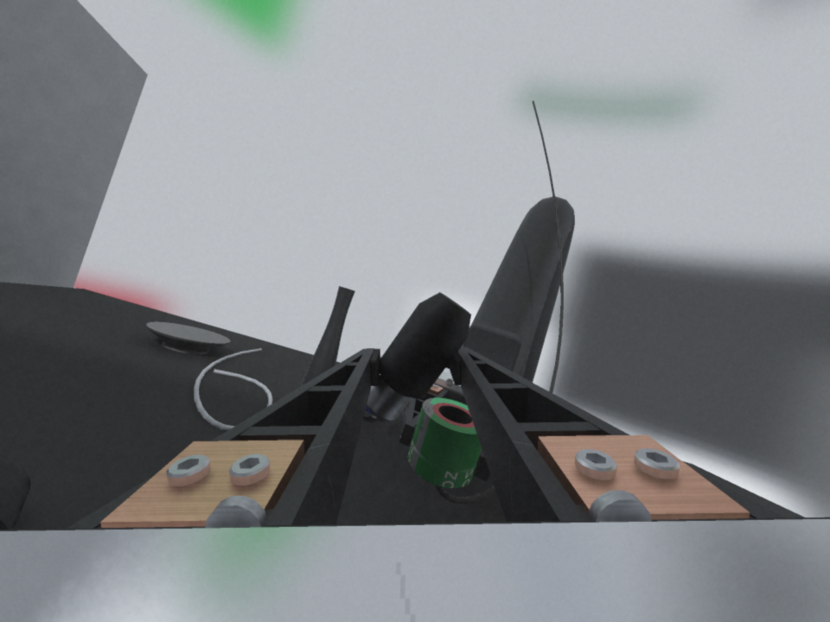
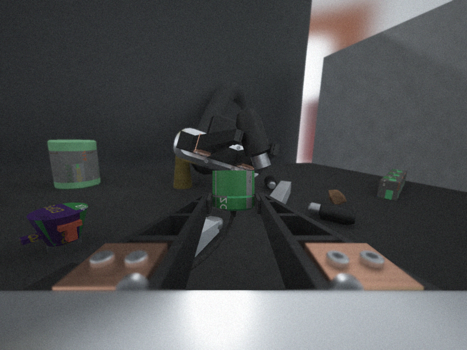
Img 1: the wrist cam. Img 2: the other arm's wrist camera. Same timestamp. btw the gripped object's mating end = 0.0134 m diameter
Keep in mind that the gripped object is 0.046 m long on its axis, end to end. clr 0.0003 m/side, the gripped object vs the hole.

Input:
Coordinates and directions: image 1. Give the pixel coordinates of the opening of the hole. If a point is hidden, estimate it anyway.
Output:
[455, 414]

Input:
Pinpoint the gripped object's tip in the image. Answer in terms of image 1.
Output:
[378, 410]

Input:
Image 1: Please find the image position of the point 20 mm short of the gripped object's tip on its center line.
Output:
[410, 365]

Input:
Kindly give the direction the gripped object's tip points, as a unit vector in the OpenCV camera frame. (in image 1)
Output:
[-0.57, 0.81, 0.14]

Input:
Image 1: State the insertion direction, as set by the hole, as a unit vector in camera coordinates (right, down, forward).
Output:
[-0.26, 0.95, 0.16]

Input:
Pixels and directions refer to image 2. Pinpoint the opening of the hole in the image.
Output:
[233, 170]

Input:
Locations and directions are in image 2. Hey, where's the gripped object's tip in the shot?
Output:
[263, 169]

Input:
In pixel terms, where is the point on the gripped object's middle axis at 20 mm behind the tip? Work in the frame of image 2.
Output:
[255, 145]

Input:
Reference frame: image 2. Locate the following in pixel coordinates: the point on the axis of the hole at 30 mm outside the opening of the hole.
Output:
[233, 125]

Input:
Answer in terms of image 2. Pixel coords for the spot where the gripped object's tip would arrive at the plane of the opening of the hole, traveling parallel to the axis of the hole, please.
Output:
[263, 171]

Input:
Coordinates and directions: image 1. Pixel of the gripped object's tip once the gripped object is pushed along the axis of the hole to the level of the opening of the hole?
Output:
[377, 415]

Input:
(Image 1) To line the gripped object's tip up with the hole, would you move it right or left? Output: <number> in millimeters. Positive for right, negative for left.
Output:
+27.9

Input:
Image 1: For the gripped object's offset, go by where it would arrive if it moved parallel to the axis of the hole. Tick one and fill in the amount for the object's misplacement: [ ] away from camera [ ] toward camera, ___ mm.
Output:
Toward camera, 21.1 mm

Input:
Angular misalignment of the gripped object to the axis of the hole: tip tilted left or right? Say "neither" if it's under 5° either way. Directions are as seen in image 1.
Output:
left

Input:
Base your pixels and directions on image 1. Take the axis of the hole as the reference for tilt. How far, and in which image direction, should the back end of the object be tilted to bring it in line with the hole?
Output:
19° to the left

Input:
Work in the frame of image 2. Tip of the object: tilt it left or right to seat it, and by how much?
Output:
Left by 18°

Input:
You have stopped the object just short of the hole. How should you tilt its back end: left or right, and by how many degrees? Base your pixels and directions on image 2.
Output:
Right, 18°

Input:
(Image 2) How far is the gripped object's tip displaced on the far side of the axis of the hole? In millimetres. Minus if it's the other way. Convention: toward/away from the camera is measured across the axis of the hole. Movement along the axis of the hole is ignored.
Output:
+27.8

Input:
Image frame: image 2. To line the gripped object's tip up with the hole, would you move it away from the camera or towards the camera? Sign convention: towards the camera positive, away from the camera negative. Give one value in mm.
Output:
+27.8
